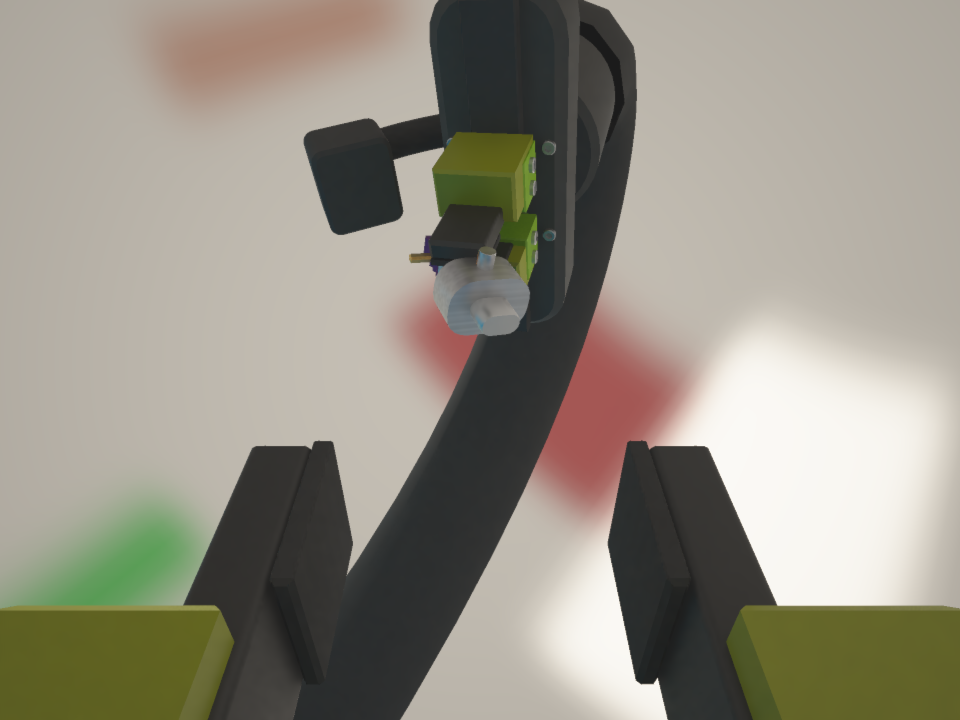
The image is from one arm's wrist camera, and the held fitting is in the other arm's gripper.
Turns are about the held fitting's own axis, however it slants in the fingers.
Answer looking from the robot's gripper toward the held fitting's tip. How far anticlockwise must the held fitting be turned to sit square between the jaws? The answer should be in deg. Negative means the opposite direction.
-15
